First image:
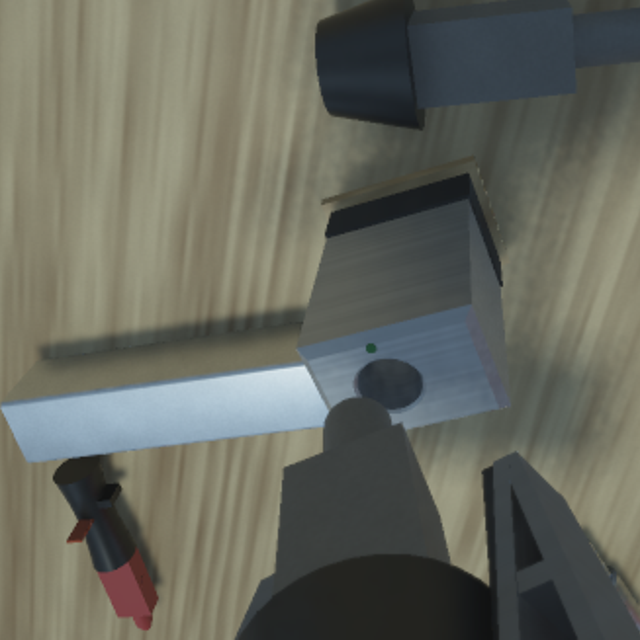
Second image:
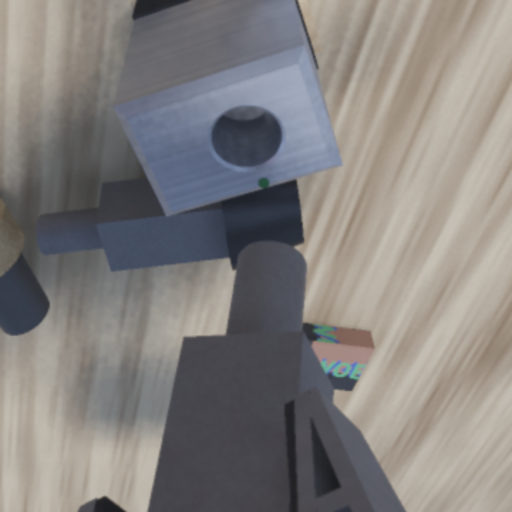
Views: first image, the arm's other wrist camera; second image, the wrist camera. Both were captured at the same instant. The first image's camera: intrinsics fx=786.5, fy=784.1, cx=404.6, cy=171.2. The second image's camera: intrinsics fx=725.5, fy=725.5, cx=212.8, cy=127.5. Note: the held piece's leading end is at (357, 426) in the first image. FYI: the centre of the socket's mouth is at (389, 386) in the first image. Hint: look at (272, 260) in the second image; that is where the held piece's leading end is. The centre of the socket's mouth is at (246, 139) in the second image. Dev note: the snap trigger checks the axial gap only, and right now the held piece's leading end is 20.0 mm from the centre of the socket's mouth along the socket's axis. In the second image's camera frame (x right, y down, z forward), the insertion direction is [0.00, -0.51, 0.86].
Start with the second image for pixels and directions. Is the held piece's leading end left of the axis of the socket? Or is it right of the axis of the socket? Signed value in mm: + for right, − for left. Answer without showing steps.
2.4

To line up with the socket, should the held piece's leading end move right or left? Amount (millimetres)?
left, 2.4 mm

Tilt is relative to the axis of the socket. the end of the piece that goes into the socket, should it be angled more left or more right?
left
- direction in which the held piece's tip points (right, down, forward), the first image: [-0.10, -0.21, 0.97]
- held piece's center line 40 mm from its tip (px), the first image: (374, 621)
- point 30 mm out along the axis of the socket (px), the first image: (374, 524)
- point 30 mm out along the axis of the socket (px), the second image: (255, 255)
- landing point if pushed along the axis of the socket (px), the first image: (369, 344)

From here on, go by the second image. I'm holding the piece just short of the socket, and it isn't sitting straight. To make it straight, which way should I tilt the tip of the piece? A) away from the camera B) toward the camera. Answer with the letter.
A

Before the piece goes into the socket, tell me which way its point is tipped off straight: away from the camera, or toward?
Toward

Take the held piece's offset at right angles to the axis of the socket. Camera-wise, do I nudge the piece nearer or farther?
nearer

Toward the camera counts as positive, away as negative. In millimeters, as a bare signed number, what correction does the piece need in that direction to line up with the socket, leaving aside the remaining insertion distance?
10.0
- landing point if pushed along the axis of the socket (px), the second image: (264, 185)
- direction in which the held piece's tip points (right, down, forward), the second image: [0.16, -0.70, 0.69]

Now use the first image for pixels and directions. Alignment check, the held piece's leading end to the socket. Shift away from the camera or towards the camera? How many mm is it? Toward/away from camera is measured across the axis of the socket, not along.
away, 9.3 mm

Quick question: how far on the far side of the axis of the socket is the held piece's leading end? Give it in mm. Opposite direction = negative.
-9.3
